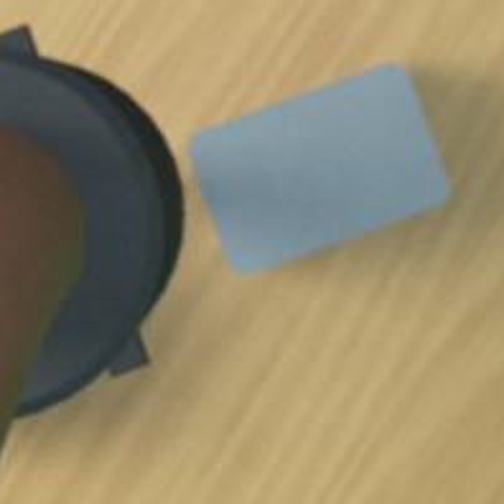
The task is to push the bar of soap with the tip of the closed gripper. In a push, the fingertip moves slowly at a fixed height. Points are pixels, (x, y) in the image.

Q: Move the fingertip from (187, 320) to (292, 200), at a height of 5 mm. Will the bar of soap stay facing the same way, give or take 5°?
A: Yes
